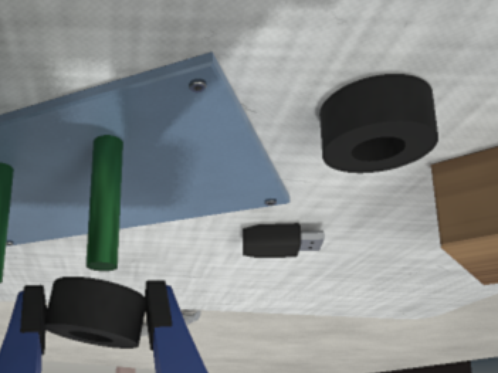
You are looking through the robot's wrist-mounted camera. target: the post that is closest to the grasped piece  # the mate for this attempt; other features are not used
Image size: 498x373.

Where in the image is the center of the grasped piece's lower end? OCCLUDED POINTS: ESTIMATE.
[100, 291]
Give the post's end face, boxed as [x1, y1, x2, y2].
[85, 261, 117, 271]
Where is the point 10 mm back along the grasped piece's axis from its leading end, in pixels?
[92, 326]
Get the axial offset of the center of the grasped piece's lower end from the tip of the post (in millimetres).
5.8 mm
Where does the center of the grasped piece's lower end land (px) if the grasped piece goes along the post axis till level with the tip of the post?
[101, 271]
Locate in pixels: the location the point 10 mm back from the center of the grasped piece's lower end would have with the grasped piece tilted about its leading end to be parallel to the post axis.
[98, 327]
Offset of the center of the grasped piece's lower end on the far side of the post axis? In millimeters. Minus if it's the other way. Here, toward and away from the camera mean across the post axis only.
4.4
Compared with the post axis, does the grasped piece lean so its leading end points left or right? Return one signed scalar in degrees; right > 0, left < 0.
8
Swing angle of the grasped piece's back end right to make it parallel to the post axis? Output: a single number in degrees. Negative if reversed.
8
